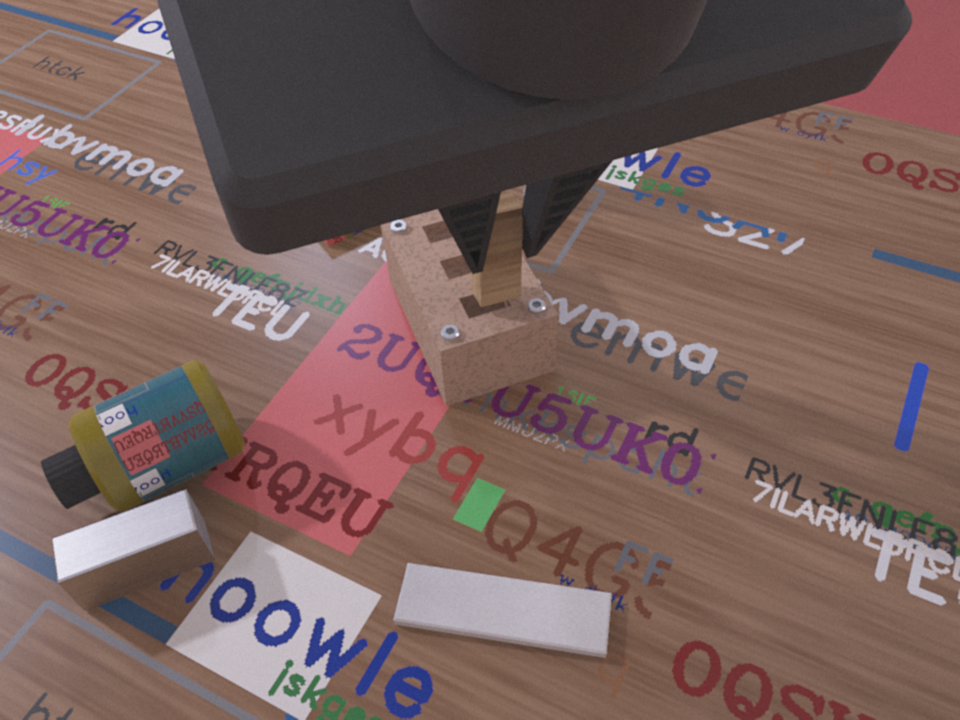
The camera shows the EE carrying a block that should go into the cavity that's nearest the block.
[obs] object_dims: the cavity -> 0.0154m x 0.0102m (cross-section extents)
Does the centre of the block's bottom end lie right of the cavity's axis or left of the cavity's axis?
Right
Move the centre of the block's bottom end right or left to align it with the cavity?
Left
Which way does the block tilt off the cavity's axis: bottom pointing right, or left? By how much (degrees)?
1 degree left
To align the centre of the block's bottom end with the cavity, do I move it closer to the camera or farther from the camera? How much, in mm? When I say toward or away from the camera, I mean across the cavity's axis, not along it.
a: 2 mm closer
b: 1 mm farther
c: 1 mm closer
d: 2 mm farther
a
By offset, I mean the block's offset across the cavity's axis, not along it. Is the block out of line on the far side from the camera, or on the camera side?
On the far side from the camera, 2 mm.
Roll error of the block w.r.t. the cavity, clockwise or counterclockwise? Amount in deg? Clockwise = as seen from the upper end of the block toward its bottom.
0 degrees
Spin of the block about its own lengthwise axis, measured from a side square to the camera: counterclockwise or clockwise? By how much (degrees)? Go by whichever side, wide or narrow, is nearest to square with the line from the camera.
21 degrees counterclockwise
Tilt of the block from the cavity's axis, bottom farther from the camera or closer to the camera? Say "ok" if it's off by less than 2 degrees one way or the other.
Closer
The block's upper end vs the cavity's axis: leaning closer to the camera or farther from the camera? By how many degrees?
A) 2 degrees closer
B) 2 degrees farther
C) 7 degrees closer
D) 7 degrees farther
D
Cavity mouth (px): [484, 302]
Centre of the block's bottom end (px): [496, 293]
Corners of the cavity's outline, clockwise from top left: [458, 298], [500, 286], [511, 305], [469, 318]
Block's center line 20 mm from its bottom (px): [495, 245]
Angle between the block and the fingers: 25 degrees
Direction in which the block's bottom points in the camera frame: [0.02, 0.72, 0.69]
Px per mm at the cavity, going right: 2.9
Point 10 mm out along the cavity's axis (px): [483, 281]
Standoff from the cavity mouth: 2 mm
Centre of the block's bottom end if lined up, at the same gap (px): [484, 297]
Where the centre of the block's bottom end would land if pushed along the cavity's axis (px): [496, 298]
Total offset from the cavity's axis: 4 mm
